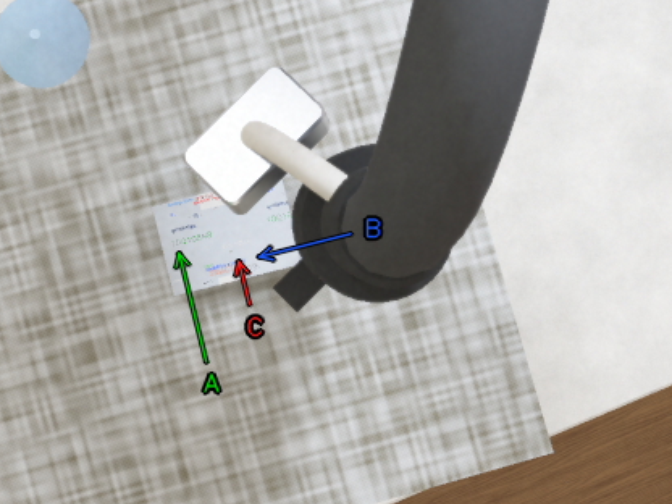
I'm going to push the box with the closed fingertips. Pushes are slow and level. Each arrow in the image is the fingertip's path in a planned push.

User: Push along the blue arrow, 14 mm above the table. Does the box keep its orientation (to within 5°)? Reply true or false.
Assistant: false
